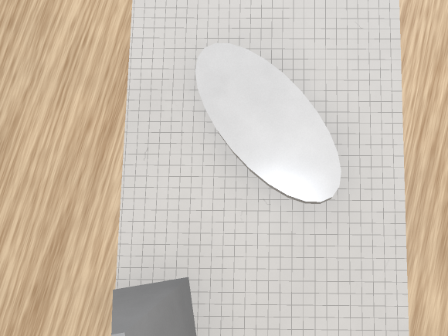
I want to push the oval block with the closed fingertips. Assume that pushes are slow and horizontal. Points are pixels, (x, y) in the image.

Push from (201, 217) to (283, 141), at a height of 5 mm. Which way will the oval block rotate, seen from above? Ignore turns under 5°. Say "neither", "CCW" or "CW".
CCW
